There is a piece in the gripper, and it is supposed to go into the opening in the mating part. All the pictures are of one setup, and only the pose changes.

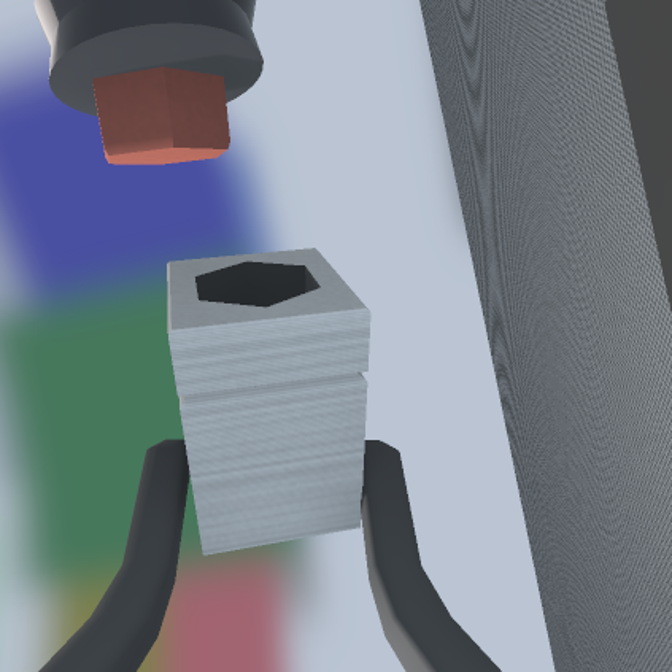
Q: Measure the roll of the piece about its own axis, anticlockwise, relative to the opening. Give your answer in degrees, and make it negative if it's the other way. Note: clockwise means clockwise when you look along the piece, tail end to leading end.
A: 6.8
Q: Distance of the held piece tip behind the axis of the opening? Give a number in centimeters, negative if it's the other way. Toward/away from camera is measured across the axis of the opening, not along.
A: -0.1
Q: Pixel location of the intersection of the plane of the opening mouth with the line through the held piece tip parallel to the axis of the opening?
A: x=185, y=290
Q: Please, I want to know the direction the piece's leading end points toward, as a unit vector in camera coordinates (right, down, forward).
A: [0.09, 0.96, 0.28]

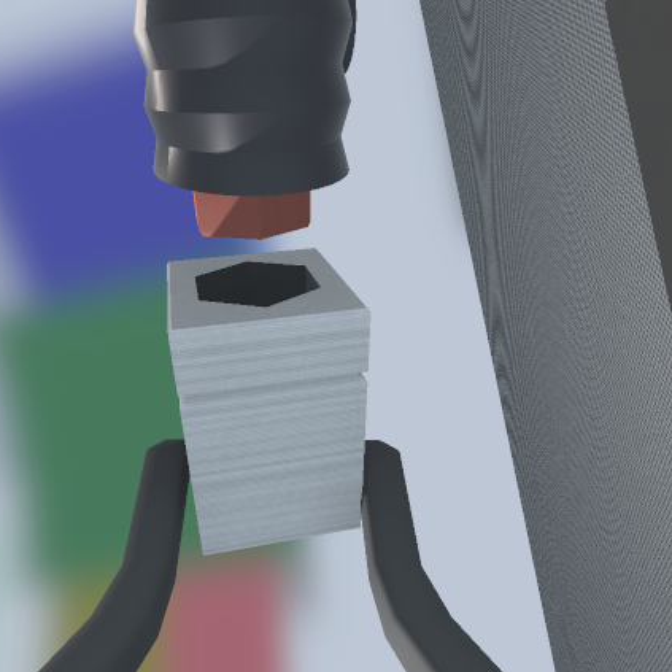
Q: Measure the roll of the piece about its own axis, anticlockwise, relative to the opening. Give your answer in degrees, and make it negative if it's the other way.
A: 0.0
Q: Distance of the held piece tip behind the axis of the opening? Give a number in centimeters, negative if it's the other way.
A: 0.0
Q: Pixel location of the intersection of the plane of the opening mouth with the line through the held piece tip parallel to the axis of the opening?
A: x=255, y=281
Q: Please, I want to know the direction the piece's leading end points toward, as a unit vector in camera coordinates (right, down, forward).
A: [0.03, 0.87, 0.50]

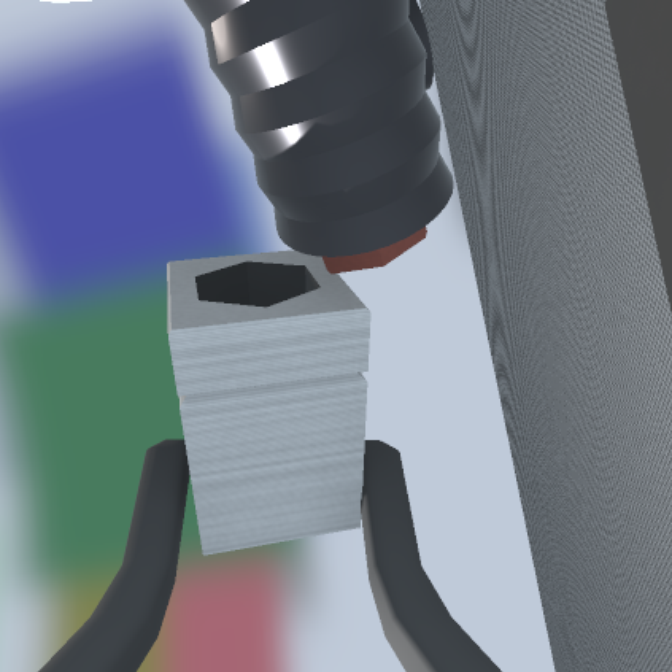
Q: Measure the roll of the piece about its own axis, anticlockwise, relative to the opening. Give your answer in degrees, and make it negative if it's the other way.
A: -8.5
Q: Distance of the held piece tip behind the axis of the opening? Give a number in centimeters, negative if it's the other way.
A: 0.4
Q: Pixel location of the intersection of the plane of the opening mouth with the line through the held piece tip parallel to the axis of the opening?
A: x=371, y=269
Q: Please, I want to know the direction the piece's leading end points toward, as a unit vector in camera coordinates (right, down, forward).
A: [0.36, 0.78, 0.51]

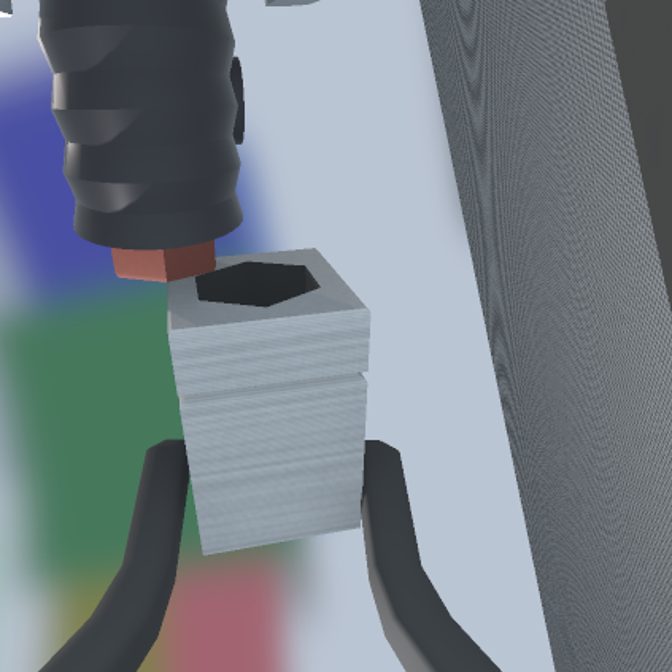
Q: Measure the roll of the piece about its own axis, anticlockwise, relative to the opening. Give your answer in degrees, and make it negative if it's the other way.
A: 0.0
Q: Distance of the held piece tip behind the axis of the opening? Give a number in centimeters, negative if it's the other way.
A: 0.7
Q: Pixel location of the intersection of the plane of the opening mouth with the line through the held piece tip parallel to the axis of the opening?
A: x=167, y=270
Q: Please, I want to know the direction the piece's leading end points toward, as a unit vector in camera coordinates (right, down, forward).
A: [0.01, 0.89, 0.46]

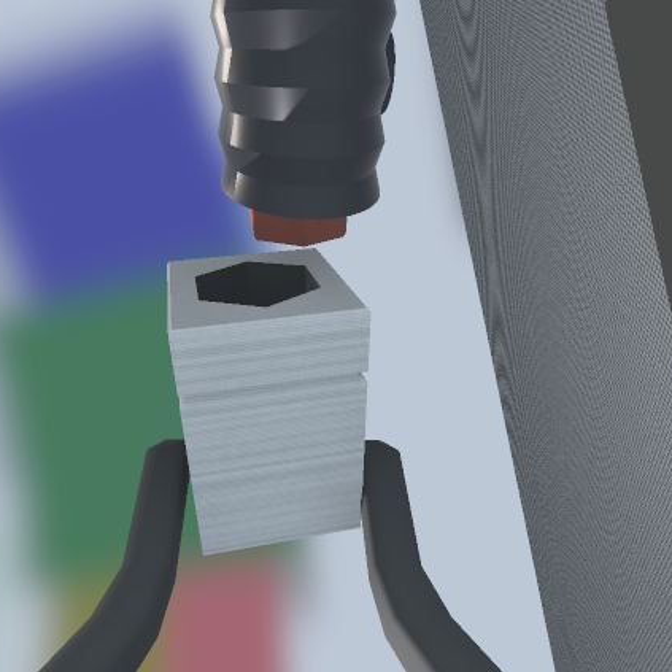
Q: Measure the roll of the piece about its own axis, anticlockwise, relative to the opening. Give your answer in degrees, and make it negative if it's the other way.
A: -4.7
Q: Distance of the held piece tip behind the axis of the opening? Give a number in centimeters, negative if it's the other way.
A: 1.2
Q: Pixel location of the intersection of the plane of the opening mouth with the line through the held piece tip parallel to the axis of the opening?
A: x=297, y=250
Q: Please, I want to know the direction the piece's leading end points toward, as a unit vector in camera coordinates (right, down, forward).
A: [0.00, 0.85, 0.53]

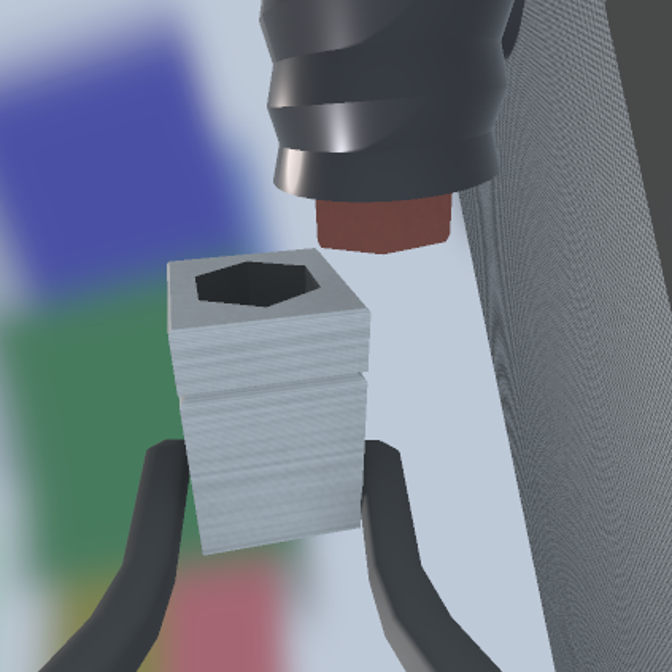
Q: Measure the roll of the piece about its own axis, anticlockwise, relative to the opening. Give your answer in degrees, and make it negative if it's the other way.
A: -18.7
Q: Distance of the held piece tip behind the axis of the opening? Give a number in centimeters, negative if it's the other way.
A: -0.8
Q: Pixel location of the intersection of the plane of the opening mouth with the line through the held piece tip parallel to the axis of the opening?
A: x=377, y=304
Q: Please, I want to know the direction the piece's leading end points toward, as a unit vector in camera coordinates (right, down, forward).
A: [0.08, 0.88, 0.46]

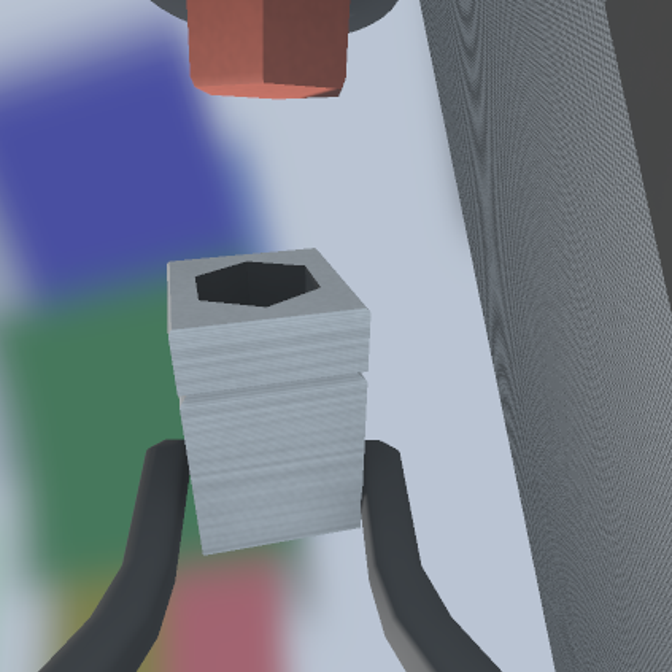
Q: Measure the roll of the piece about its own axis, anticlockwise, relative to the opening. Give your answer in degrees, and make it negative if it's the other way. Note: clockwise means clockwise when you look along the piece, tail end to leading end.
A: -14.6
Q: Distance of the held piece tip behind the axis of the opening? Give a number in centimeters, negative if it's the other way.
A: -1.1
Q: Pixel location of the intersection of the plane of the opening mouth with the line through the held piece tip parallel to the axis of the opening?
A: x=280, y=315
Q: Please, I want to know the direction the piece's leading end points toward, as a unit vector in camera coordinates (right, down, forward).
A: [-0.02, 0.92, 0.39]

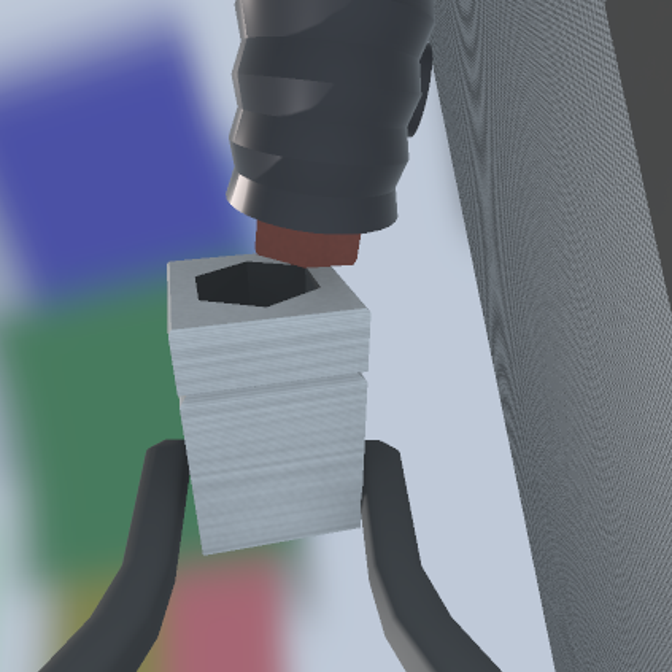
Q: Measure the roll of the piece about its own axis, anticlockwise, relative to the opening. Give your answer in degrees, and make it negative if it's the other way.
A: -12.5
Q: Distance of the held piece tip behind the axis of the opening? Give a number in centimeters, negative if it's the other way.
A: 0.4
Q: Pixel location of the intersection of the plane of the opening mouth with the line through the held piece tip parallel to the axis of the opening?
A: x=305, y=268
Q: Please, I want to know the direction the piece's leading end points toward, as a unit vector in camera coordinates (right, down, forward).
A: [-0.10, 0.88, 0.47]
